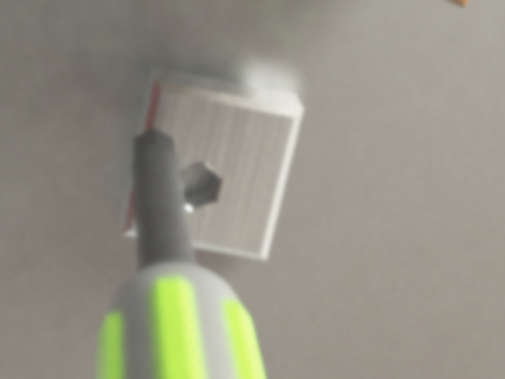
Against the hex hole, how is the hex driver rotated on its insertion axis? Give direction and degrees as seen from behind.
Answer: Anticlockwise 11°

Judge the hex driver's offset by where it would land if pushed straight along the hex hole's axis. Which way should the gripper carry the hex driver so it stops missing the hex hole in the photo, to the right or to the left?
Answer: It should carry it to the right.

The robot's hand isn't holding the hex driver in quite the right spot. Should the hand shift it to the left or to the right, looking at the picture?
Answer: It should shift it to the right.

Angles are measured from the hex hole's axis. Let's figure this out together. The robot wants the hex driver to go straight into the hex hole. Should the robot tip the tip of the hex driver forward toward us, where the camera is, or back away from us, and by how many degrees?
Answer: Forward toward us, 3 degrees.

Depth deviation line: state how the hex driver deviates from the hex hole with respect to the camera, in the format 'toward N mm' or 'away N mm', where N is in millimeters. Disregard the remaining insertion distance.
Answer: toward 9.3 mm
